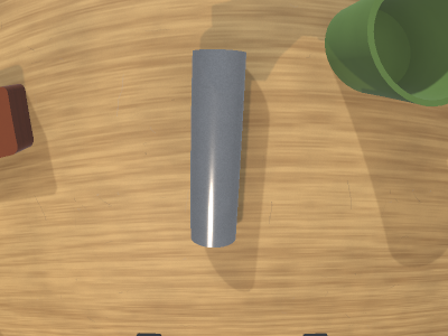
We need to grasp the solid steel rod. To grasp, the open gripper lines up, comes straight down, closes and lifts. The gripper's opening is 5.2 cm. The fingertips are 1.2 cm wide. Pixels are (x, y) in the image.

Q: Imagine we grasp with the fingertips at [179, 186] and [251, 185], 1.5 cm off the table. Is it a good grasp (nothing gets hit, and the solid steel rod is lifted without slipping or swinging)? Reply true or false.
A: false
